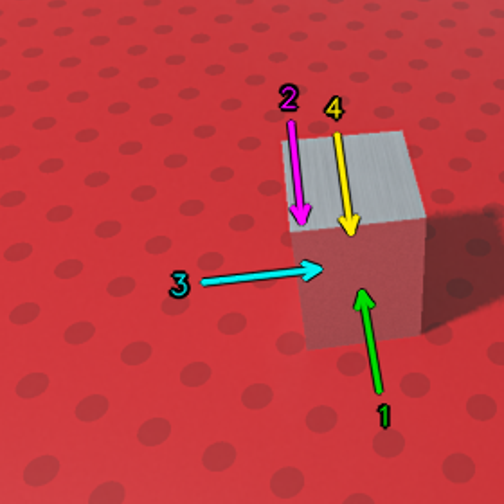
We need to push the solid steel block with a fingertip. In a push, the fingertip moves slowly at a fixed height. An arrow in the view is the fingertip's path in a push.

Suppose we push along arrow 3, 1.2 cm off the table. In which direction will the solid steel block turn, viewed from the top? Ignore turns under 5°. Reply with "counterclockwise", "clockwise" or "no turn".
no turn
